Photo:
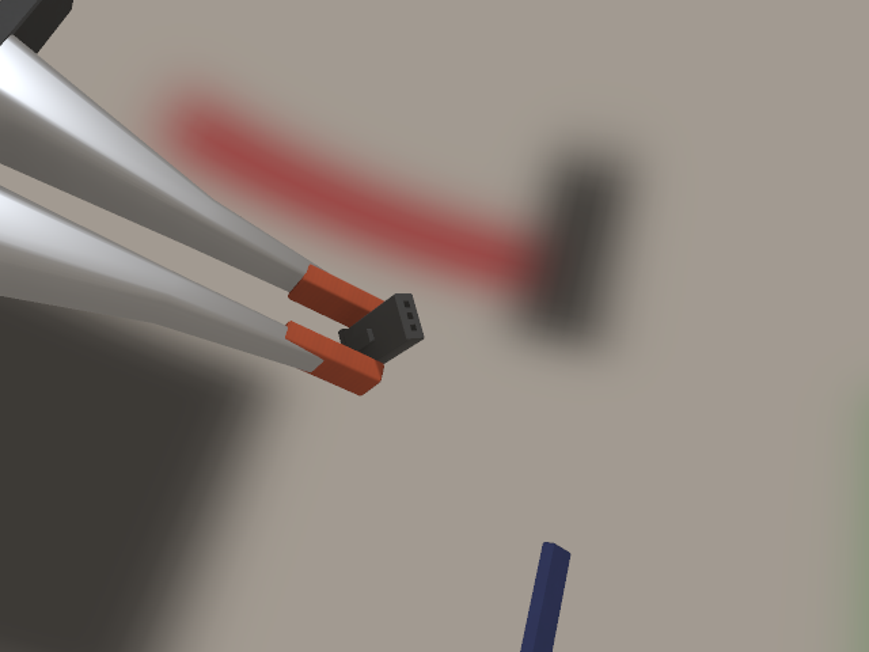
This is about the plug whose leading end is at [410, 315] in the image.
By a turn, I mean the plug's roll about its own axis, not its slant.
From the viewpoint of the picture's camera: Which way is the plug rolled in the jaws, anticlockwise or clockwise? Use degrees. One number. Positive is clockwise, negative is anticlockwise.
-31
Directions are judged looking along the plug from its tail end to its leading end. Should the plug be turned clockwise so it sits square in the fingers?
No
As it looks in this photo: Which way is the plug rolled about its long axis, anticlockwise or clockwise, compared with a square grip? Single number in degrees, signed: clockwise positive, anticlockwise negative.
-31
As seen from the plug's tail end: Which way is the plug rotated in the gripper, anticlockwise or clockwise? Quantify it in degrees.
Clockwise, 31°
